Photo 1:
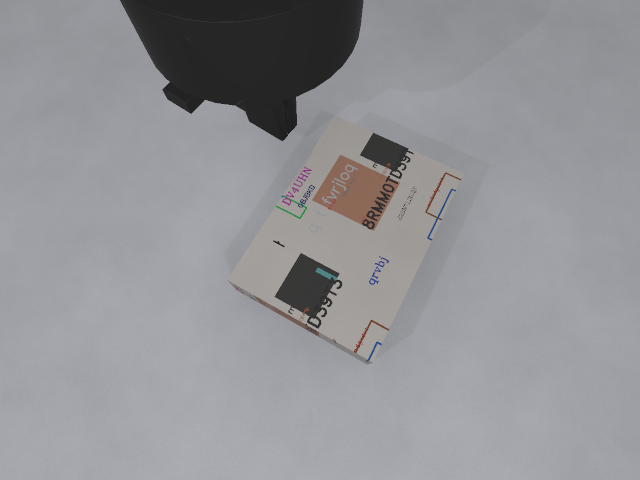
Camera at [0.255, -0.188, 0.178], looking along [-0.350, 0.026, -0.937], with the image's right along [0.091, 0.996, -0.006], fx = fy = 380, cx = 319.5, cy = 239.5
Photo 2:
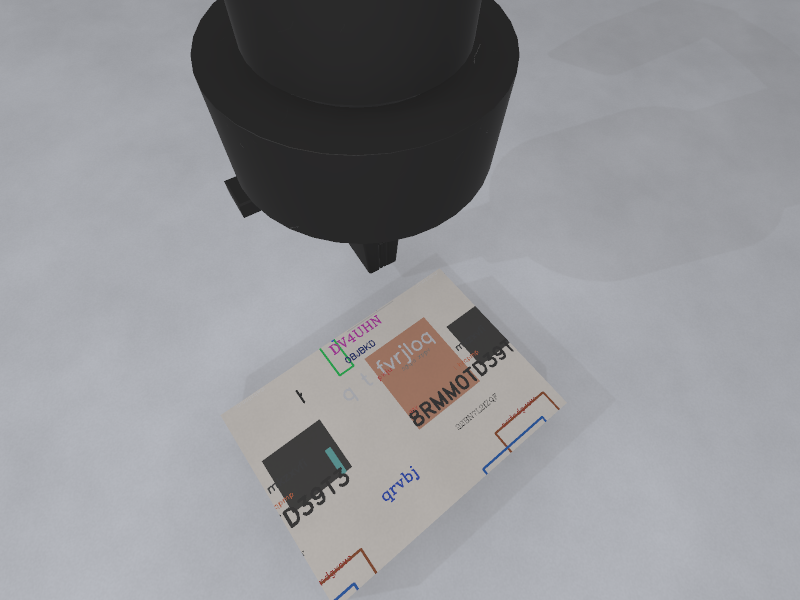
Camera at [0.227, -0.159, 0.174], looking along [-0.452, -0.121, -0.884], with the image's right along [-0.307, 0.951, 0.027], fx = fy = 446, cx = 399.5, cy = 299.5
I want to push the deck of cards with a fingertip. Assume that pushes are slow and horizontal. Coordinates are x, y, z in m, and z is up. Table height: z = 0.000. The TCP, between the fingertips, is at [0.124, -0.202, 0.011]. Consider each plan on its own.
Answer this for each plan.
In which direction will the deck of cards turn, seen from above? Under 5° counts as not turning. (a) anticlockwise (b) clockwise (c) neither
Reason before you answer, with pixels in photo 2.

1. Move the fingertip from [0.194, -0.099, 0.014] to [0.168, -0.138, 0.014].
Center of mass: [396, 415]
Path: [589, 493] to [491, 383]
Looking along the push, its line passes 0.035 m right of the center of mass.
Pushing on the right turns it counterclockwise.
Answer: a

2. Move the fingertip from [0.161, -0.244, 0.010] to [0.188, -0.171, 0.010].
Center of mass: [396, 415]
Path: [244, 293] to [388, 411]
The line of the push goes through the center of mass.
That leaves almost no lever to turn it.
Answer: c

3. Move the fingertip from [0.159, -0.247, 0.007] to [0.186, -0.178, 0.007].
Center of mass: [396, 415]
Path: [241, 291] to [375, 400]
The line of the push goes through the center of mass.
That leaves almost no lever to turn it.
Answer: c
